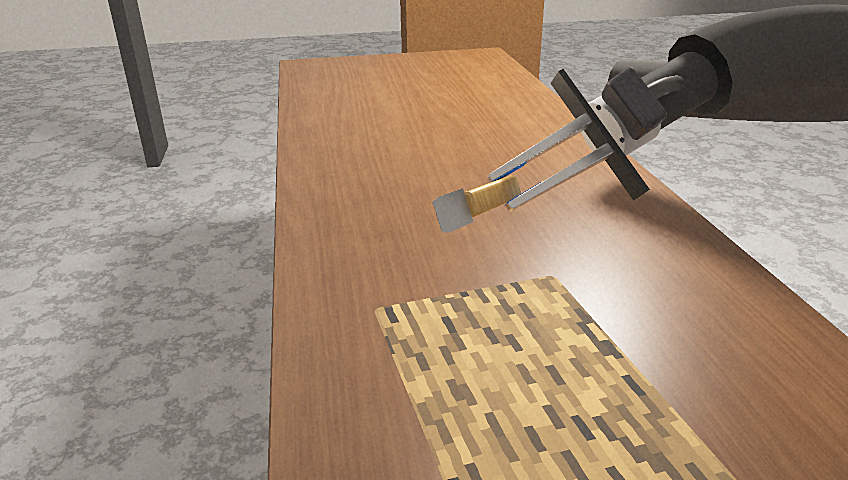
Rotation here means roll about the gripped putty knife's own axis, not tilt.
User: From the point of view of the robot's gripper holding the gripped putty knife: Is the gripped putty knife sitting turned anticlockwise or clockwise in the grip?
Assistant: anticlockwise
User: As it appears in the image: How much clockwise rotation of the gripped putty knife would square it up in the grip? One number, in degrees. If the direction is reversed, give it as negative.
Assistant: -20
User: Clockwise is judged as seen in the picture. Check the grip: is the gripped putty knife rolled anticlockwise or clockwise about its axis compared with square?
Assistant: clockwise
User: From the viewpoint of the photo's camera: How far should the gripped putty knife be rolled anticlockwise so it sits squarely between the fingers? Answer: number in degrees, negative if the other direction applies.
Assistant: +20
